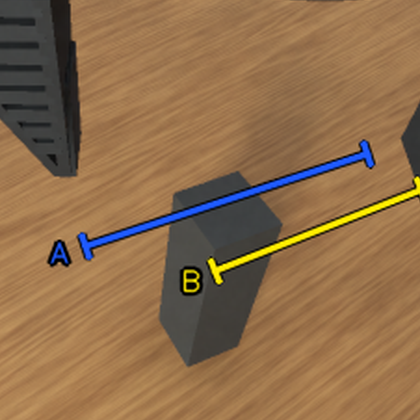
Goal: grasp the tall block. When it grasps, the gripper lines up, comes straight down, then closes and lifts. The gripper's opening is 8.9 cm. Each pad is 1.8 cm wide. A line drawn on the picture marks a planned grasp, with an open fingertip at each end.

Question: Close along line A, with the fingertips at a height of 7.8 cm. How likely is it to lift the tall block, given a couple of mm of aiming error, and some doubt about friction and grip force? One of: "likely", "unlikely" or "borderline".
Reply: unlikely
